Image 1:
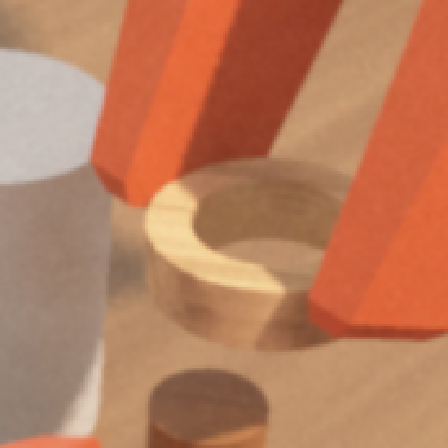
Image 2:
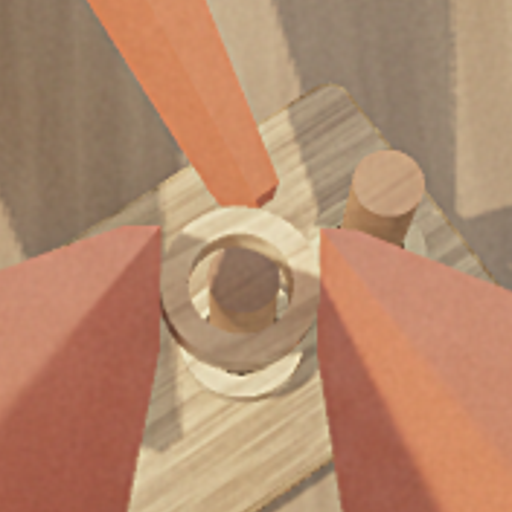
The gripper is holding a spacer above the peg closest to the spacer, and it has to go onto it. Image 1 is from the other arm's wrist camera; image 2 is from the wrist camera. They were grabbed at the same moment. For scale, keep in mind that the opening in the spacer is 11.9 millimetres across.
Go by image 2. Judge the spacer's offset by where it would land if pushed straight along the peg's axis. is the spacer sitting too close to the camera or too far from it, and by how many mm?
too close to the camera, 5.1 mm

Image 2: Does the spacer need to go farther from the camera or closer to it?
Farther from the camera, by 5.1 mm.

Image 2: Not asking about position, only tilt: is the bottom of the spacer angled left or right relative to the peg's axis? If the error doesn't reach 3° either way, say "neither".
left

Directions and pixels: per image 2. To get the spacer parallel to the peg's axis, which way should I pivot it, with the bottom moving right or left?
right

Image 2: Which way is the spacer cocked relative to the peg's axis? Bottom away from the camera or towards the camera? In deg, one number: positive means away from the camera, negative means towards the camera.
0.0
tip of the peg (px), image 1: (208, 406)
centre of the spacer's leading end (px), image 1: (270, 282)
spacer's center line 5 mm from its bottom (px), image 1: (272, 224)
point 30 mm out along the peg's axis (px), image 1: (231, 59)
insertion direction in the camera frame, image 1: [-0.12, 0.77, 0.63]
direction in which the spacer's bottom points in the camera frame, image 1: [-0.07, 0.80, 0.60]
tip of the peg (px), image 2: (243, 277)
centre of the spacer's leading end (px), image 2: (237, 295)
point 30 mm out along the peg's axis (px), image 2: (245, 194)
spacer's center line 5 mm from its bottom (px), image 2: (240, 283)
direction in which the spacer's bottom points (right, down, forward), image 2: [-0.07, 0.34, 0.94]
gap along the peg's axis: 9.6 mm
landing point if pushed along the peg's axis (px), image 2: (237, 316)
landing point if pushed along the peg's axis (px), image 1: (262, 382)

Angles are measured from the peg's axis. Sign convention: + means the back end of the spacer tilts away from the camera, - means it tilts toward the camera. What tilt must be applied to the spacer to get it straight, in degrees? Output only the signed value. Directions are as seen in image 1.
-2.6

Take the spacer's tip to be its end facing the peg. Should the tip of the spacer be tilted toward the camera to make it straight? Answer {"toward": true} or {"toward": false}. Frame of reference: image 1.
{"toward": false}
